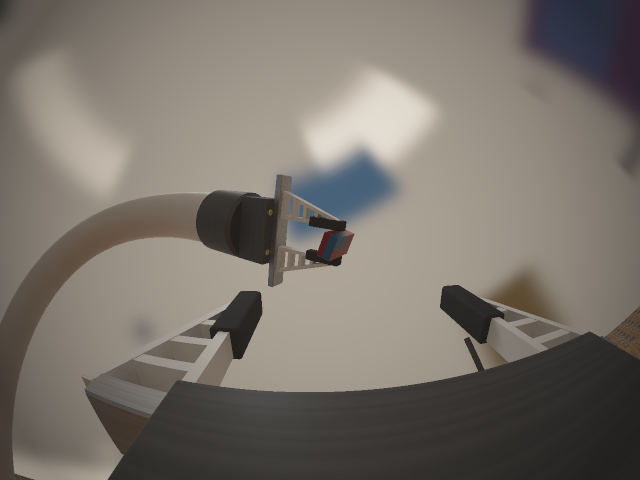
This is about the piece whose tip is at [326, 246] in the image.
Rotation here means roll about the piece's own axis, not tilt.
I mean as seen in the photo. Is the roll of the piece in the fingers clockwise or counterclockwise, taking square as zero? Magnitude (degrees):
clockwise, 15°
